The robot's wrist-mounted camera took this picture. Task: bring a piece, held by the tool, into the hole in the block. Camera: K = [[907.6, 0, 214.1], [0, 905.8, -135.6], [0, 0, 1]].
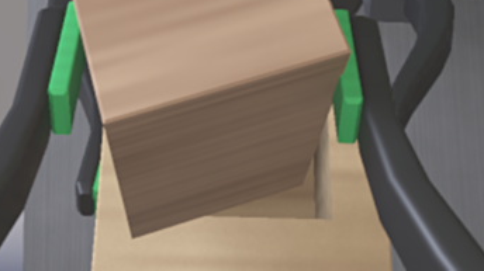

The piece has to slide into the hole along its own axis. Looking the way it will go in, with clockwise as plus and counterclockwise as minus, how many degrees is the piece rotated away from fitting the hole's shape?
-19°

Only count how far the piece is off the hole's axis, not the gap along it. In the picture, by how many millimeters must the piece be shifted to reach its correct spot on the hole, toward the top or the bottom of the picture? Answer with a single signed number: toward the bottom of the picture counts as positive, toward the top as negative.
-2.6 mm

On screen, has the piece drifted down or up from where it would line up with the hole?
Down

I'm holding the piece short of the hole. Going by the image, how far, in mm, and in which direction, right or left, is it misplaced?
6.5 mm, left

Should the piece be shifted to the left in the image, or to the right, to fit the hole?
It should be shifted to the right.

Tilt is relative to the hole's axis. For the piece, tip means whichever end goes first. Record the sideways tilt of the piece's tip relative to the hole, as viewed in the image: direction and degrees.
Left, 2°

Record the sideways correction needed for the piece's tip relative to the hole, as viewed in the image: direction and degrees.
Right, 2°

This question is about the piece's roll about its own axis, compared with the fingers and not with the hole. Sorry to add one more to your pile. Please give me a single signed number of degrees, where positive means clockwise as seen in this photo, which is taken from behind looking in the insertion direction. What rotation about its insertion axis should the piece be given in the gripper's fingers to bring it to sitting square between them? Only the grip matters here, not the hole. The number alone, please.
19

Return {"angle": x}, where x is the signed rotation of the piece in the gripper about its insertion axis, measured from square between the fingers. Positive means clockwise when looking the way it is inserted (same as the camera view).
{"angle": -19}

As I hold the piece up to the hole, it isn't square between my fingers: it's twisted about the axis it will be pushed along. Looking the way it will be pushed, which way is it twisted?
Counterclockwise

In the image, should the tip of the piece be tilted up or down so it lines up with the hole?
up

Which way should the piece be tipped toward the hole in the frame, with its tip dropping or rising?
rising
